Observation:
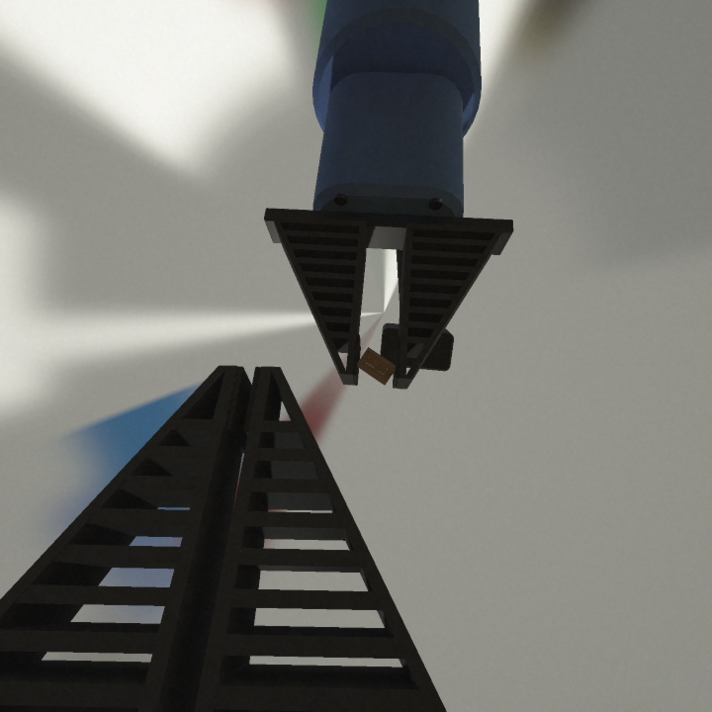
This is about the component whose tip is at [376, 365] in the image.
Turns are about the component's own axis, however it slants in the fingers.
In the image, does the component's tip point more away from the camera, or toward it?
toward
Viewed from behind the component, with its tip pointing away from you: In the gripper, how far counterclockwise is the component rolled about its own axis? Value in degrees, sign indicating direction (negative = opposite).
+30
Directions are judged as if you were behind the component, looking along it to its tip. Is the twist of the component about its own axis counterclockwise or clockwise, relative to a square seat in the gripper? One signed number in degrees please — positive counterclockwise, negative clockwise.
+30
